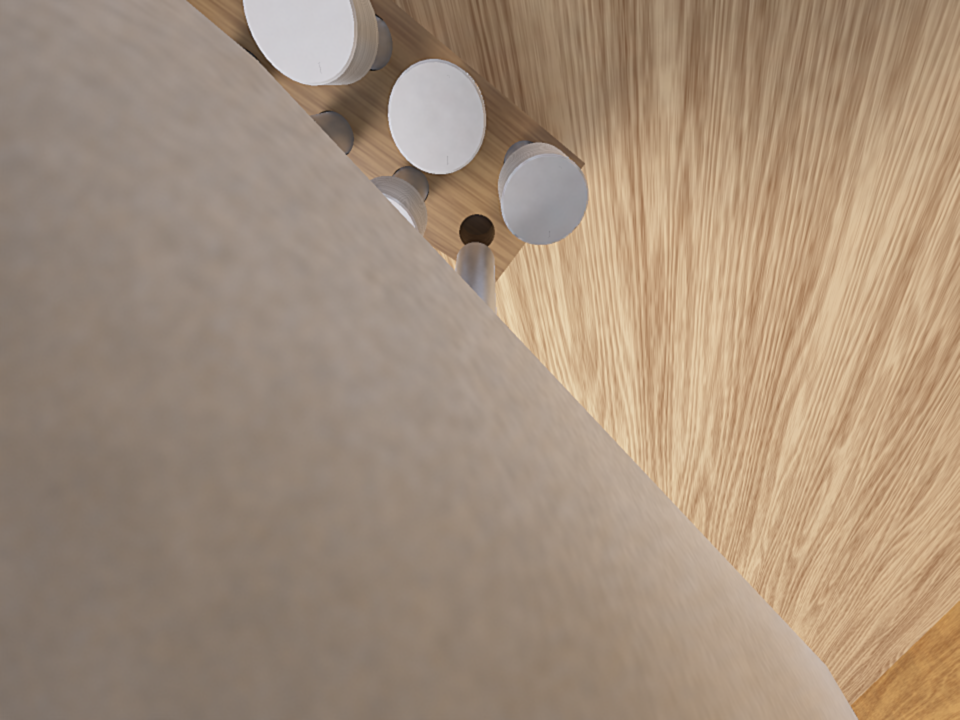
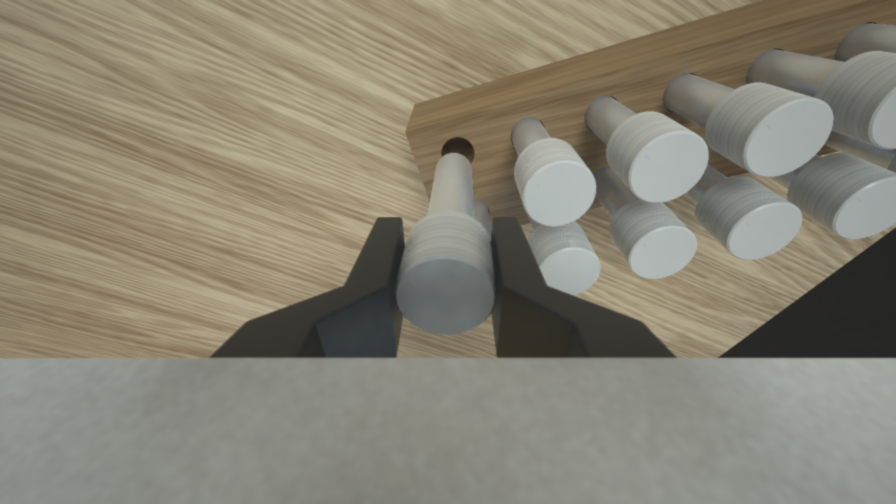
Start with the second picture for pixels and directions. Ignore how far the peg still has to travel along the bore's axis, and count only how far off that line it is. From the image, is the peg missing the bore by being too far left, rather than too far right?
Yes
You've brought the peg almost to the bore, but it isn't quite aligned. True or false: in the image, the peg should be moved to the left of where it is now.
False
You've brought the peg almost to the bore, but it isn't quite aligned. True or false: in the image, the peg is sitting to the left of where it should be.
True
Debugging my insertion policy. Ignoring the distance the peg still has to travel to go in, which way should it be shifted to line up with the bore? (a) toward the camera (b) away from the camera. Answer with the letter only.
b
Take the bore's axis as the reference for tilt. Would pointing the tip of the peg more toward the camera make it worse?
No
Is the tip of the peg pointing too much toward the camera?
No
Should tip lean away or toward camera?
toward
